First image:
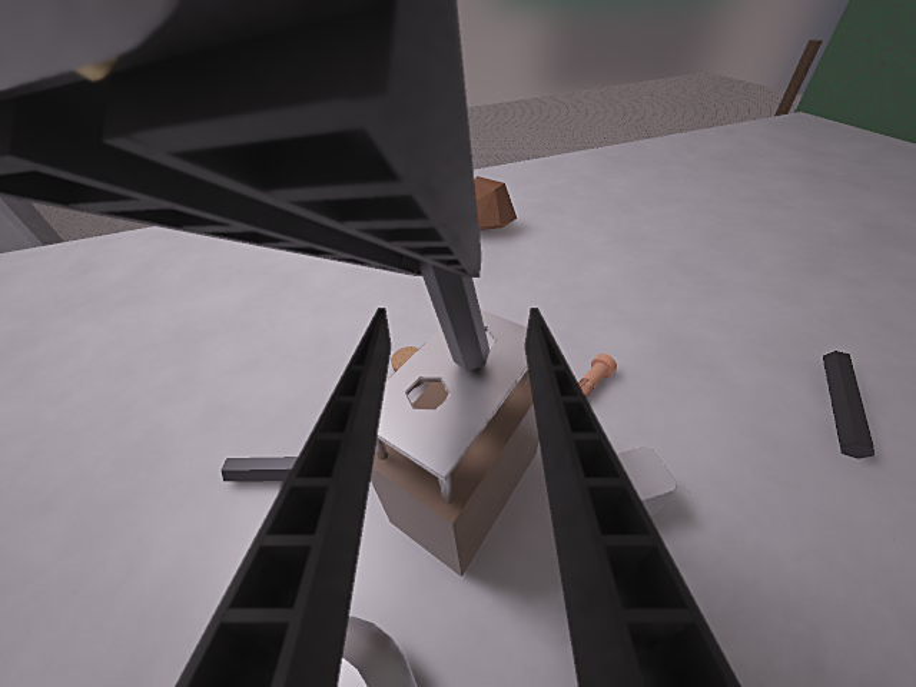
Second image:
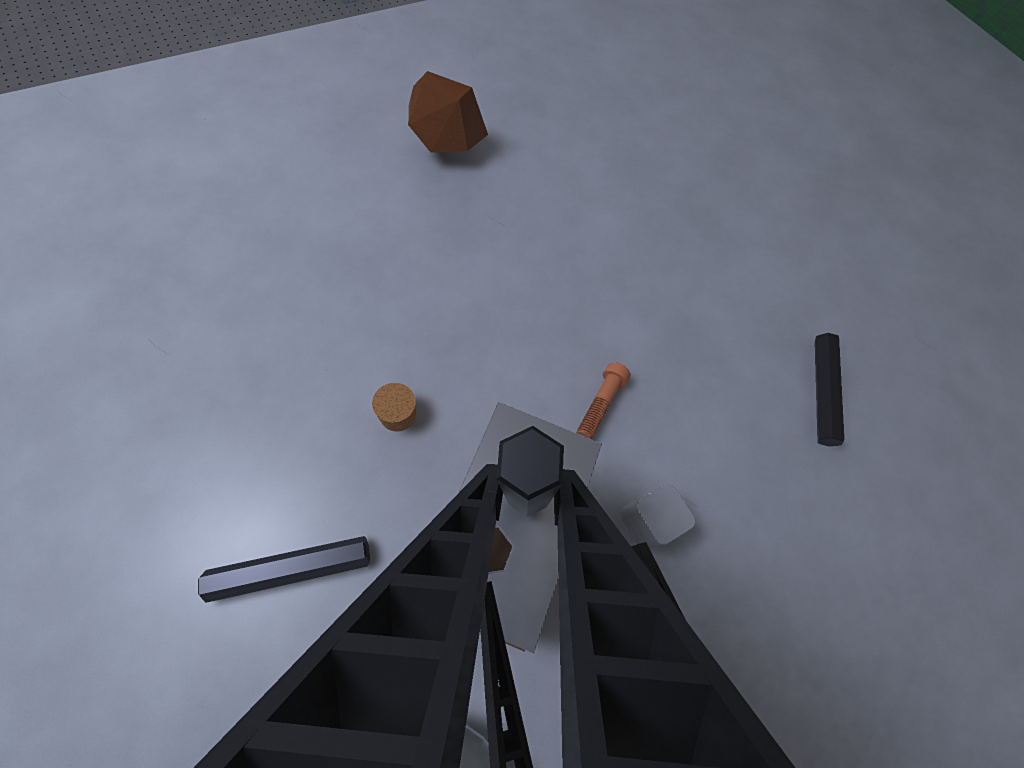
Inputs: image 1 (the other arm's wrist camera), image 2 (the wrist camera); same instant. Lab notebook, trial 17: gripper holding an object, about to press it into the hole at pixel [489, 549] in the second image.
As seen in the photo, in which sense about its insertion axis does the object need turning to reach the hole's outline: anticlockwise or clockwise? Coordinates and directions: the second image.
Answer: clockwise

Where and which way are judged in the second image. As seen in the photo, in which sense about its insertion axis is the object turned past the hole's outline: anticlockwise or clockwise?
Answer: anticlockwise

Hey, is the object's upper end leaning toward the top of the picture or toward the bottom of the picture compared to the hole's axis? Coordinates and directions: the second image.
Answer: down

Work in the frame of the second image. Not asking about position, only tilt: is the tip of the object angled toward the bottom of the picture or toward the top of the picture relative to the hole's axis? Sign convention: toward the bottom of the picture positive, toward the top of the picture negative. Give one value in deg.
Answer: -6

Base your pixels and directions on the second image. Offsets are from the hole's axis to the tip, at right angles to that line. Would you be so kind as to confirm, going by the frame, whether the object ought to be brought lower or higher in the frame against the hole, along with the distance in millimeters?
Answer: Lower, 22 mm

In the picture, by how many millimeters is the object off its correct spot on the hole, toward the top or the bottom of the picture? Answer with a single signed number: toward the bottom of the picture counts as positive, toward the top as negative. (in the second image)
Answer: -22 mm
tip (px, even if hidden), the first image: (472, 357)
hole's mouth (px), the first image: (427, 392)
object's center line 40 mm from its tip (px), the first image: (453, 294)
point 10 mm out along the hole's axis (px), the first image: (425, 378)
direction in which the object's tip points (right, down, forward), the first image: [0.21, 0.65, 0.73]
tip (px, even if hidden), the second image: (528, 495)
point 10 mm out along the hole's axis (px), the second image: (491, 547)
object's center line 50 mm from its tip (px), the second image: (529, 481)
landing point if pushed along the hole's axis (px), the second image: (527, 496)
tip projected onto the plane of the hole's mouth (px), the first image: (472, 362)
